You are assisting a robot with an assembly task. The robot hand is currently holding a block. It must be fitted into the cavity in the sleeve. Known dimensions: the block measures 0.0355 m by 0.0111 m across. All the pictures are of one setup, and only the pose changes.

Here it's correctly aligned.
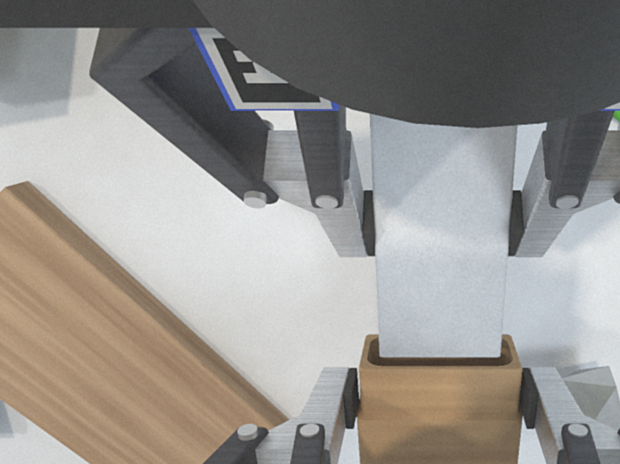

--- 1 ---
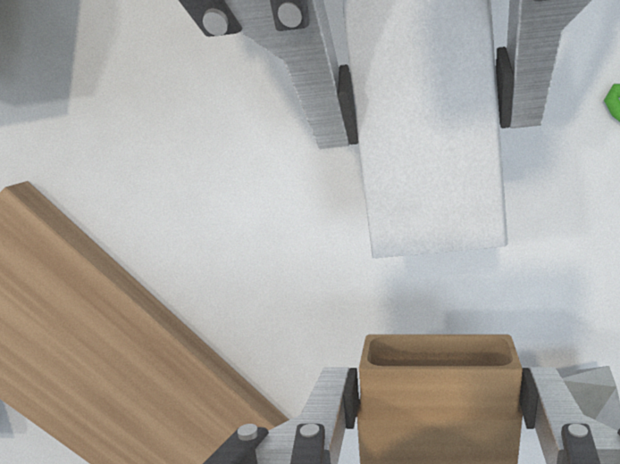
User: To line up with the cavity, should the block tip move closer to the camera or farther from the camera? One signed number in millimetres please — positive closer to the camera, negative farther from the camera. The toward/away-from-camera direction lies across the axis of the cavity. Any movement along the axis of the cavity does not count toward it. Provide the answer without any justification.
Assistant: -4

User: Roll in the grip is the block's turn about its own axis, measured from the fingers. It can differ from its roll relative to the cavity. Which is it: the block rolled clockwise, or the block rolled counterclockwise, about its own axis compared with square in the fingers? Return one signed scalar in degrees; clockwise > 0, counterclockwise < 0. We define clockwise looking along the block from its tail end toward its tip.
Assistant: 12

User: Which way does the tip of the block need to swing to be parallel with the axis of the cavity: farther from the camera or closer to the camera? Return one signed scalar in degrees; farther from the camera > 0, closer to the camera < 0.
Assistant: 15

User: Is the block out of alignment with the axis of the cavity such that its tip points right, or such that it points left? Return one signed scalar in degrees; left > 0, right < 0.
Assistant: -6
